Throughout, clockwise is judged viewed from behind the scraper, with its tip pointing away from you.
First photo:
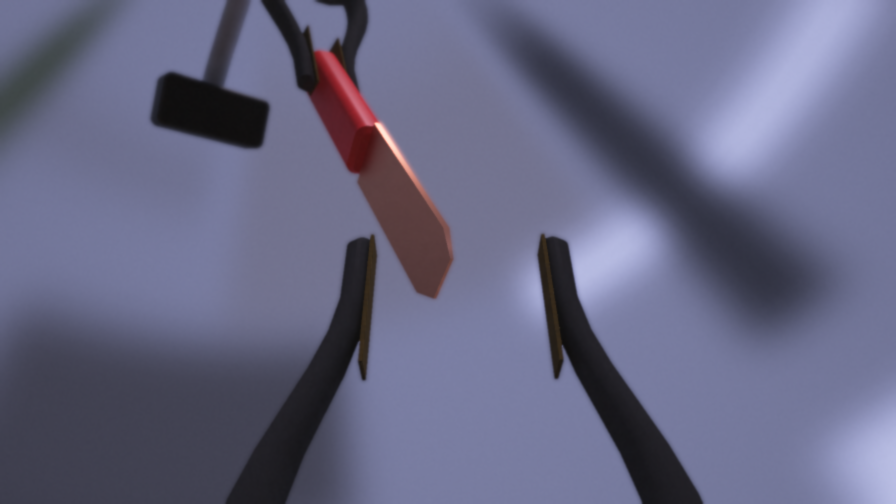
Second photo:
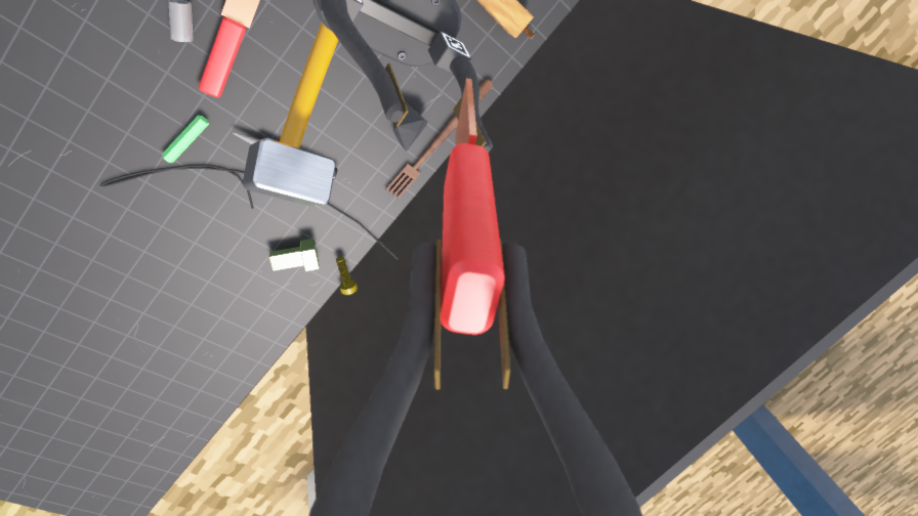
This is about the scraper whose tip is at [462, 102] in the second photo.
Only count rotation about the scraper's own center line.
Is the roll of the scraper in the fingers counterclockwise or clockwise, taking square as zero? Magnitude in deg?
clockwise, 10°
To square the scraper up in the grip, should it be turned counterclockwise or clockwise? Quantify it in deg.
counterclockwise, 10°
